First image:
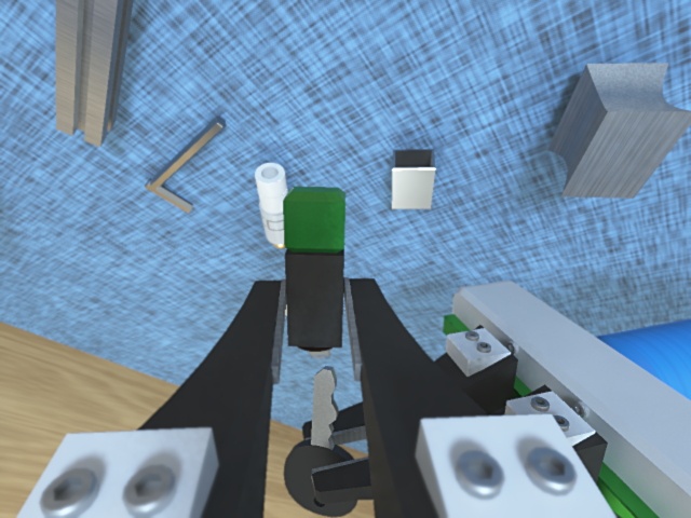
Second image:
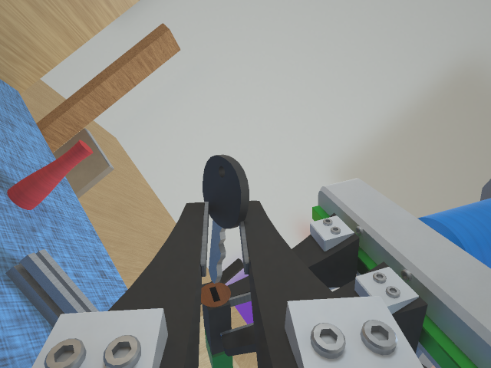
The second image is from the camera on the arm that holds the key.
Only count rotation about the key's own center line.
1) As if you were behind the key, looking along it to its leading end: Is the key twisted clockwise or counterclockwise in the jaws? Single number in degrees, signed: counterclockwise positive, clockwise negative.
31

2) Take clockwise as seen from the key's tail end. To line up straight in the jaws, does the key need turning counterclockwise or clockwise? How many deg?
Clockwise, 31°

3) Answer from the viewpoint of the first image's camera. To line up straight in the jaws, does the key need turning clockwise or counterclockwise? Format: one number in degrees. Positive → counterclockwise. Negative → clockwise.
31
